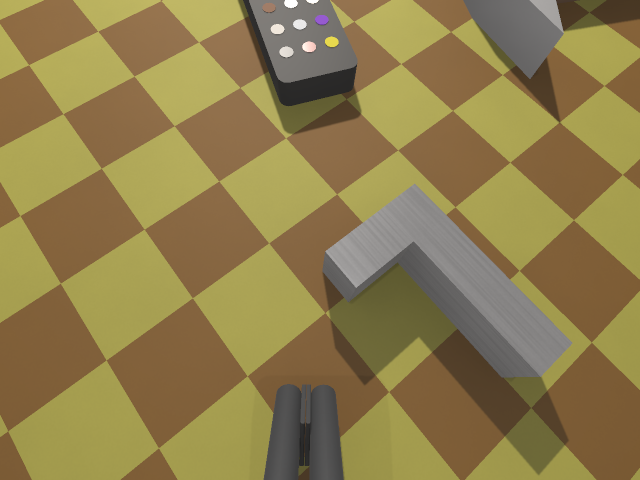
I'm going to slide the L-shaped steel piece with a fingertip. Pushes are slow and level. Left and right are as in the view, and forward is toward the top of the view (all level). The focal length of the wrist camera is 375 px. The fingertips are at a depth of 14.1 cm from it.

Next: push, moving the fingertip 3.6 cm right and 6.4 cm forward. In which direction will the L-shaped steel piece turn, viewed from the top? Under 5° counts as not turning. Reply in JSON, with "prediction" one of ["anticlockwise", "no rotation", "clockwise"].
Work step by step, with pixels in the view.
The push goes from (305, 403) to (389, 243).
In the view, it goes mostly up.
The center of mass is at (433, 274). Projected to the push's height, it's at (428, 278).
The push's line passes left of the center of mass.
Pushing up, left of the center of mass, turns it clockwise.
Answer: {"prediction": "clockwise"}

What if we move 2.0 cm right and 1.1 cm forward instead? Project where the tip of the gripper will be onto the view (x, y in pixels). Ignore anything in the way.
(359, 372)
